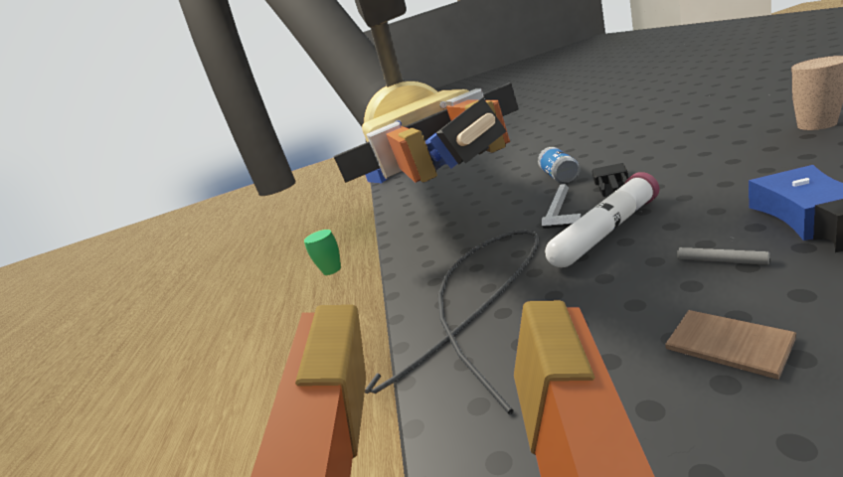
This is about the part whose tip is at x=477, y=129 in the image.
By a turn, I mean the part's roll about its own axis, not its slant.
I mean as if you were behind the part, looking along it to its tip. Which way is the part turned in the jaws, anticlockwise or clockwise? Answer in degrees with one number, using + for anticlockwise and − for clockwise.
-15
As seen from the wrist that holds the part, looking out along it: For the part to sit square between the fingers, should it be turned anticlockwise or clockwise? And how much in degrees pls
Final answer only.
Anticlockwise, 15°
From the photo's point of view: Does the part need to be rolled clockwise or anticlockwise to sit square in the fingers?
Clockwise
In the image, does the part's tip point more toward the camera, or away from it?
Toward
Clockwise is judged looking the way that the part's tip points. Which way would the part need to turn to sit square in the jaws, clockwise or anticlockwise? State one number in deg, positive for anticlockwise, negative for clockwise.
15
